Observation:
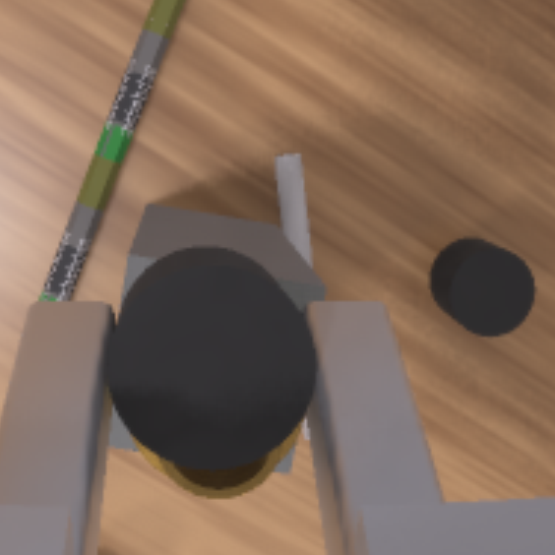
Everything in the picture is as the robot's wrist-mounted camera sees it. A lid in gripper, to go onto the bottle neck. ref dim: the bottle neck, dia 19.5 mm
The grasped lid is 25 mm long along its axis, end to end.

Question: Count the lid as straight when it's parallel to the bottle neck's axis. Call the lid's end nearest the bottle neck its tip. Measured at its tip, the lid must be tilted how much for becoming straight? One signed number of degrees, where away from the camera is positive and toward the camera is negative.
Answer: -2.1°

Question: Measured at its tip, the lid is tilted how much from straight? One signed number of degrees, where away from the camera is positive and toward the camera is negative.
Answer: +2.1°

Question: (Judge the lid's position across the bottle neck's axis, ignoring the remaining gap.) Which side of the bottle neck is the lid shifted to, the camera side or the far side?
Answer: The camera side, 17.3 mm.
